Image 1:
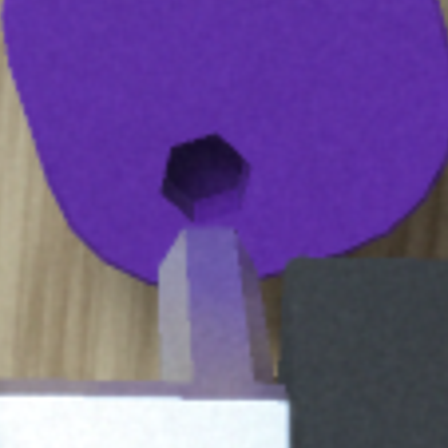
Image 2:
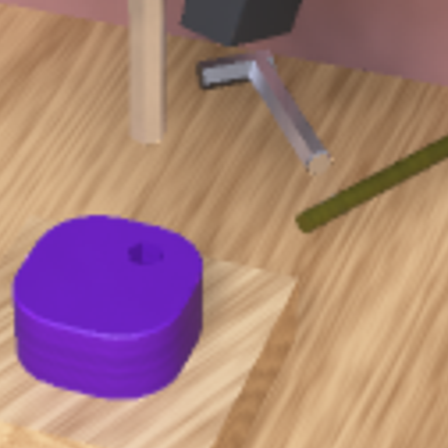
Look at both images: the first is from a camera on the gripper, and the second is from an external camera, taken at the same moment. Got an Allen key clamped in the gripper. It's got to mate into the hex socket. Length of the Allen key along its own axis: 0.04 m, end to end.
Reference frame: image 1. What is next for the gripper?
Roll the Allen key 18° counterclockwise, as seen from its rear end. Then slide it straight in.
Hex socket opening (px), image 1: (205, 178)
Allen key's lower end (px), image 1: (208, 267)
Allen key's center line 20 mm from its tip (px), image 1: (215, 353)
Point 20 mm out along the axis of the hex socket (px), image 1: (213, 244)
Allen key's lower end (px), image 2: (147, 135)
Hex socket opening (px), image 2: (145, 253)
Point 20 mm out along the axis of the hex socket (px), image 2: (144, 159)
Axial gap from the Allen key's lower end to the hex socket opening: 24.8 mm
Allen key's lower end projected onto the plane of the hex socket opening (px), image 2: (149, 253)
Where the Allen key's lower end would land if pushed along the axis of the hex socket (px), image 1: (199, 183)
